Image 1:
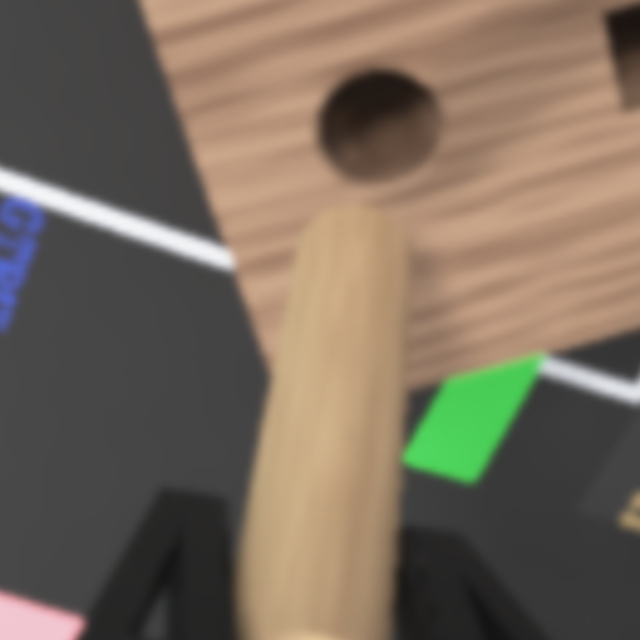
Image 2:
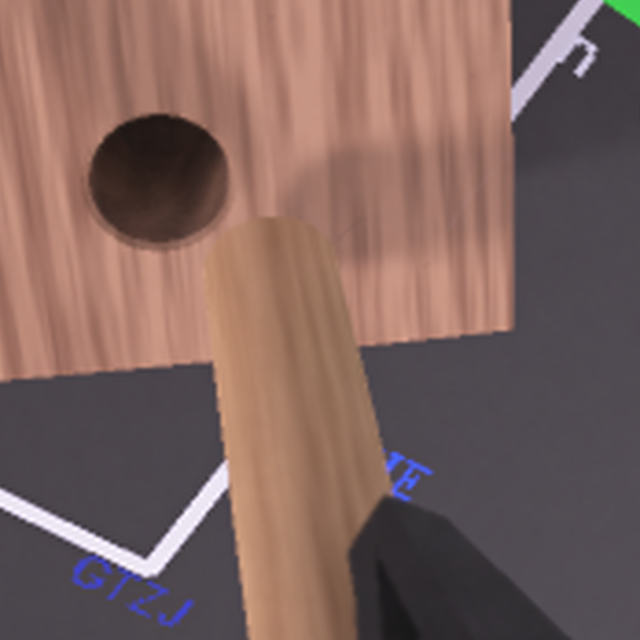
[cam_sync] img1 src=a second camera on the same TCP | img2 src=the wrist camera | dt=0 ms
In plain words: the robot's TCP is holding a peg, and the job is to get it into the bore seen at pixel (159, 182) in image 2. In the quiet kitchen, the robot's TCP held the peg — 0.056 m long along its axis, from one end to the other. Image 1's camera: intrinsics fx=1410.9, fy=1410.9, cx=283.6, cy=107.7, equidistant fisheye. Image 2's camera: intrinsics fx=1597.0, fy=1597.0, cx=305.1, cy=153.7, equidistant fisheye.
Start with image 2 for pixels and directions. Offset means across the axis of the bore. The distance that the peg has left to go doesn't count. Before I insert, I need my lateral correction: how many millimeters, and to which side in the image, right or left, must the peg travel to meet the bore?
9.1 mm, left
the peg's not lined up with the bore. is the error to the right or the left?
to the right
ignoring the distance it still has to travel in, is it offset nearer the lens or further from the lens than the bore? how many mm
further from the lens, 5.6 mm
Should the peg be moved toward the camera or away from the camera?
toward the camera
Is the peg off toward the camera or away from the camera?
away from the camera
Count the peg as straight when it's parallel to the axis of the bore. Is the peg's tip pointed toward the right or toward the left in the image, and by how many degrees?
Toward the left, 2°
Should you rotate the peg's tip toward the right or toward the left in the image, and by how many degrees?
Toward the right, 2°
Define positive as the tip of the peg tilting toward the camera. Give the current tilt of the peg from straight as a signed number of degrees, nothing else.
8
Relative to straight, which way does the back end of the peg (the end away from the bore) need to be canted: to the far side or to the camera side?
Camera side
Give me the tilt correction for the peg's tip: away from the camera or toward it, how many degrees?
Away from the camera, 8°
